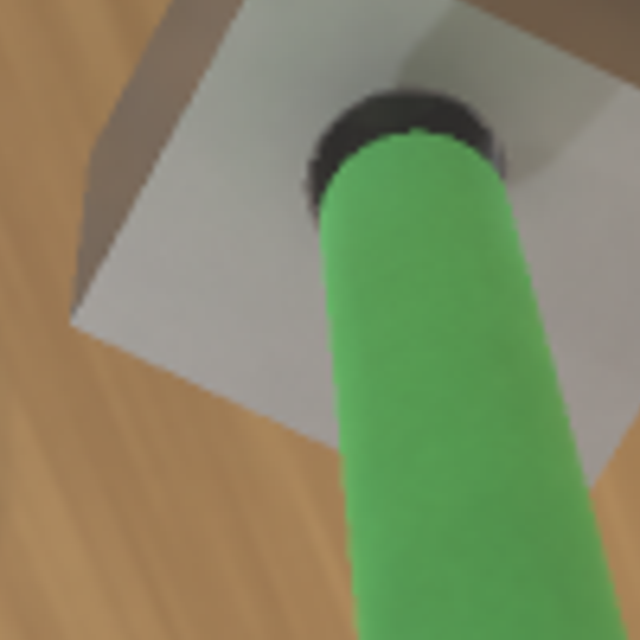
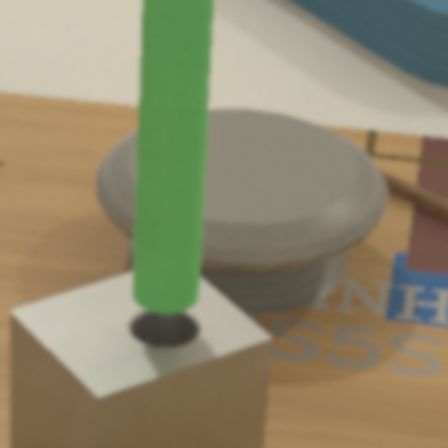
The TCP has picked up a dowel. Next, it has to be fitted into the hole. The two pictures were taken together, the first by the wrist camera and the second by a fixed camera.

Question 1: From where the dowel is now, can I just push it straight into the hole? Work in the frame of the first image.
Yes. It's lined up and straight, so guide it straight in.
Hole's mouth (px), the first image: (407, 184)
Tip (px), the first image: (415, 223)
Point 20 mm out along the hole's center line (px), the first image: (429, 296)
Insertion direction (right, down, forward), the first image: [0.06, -0.28, 0.96]
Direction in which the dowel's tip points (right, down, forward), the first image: [0.06, -0.28, 0.96]
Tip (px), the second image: (165, 295)
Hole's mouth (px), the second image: (164, 327)
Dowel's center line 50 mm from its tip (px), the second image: (175, 59)
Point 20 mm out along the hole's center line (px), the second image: (168, 238)
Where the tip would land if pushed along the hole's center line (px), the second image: (164, 327)
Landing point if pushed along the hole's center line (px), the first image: (407, 184)
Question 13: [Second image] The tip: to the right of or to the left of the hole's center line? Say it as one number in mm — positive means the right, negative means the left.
0.0
